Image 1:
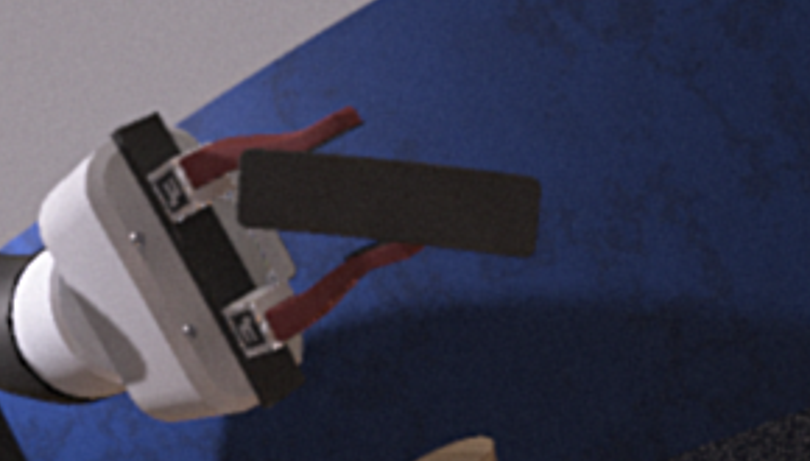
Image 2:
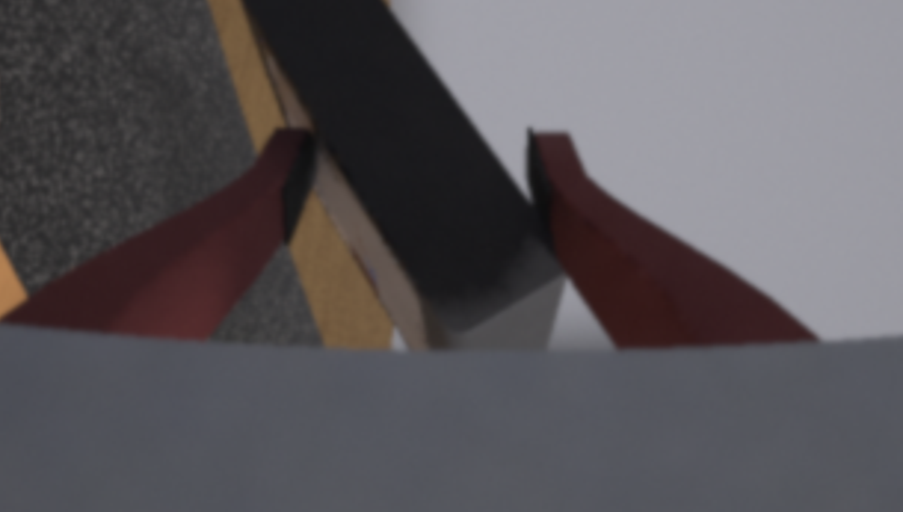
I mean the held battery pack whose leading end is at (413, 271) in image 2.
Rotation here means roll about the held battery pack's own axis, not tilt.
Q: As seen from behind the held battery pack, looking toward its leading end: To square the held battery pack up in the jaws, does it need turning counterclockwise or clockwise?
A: Clockwise
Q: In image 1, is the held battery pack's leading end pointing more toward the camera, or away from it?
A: Toward
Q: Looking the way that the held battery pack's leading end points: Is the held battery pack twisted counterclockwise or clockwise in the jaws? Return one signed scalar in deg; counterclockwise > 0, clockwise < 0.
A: 32
